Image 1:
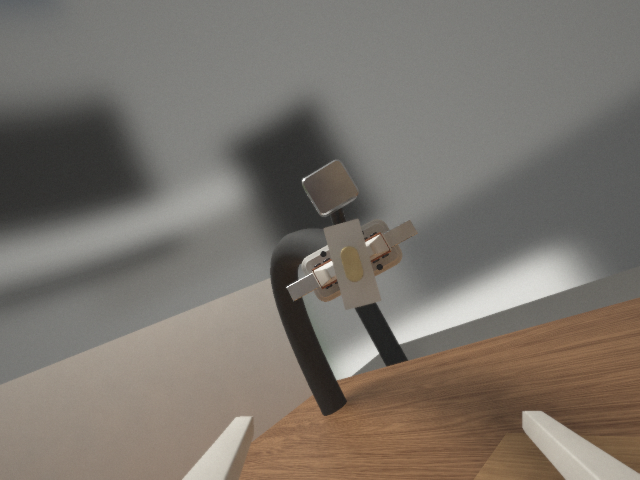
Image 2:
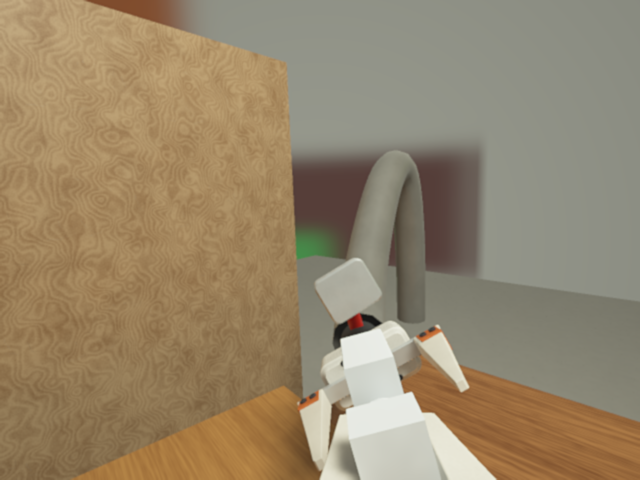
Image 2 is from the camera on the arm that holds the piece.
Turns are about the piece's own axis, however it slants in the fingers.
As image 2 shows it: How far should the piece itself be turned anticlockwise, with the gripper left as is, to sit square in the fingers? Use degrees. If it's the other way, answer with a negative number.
-13.6
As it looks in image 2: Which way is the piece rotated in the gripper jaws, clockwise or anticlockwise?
Anticlockwise
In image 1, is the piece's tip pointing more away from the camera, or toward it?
Toward
